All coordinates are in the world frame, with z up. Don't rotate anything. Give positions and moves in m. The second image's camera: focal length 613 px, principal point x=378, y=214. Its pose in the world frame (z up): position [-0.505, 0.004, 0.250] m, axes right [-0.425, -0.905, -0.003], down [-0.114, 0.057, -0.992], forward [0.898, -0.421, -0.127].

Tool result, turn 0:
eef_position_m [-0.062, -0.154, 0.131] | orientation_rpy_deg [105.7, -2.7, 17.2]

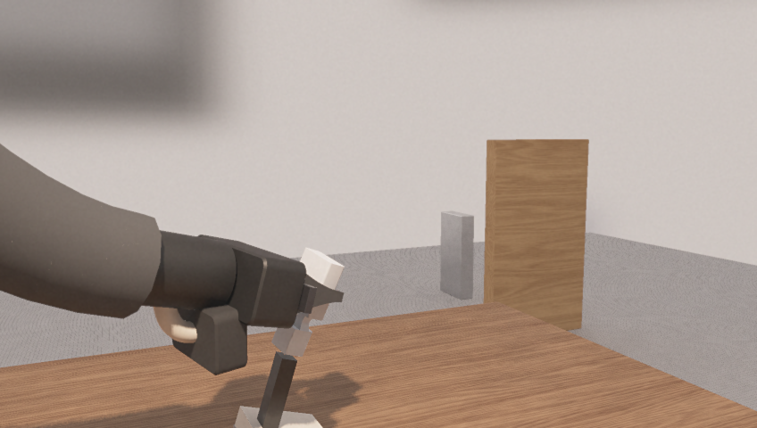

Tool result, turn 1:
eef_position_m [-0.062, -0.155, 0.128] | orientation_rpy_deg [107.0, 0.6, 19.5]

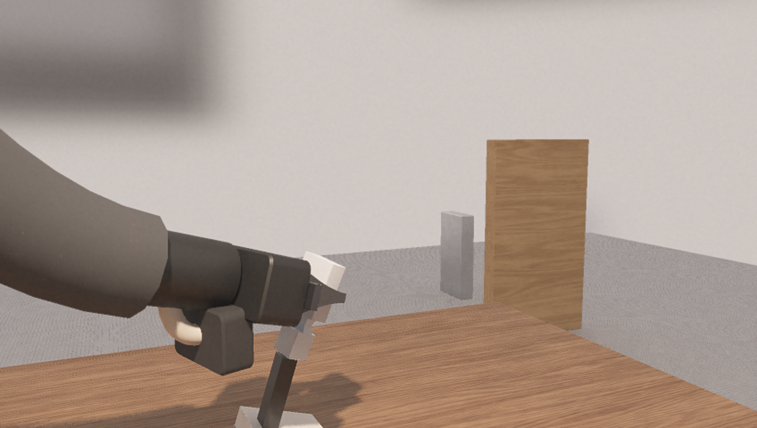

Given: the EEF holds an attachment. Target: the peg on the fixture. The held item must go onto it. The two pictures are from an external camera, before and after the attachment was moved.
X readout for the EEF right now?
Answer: -0.062
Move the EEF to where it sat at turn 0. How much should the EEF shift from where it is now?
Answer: [0.000, 0.001, 0.003]
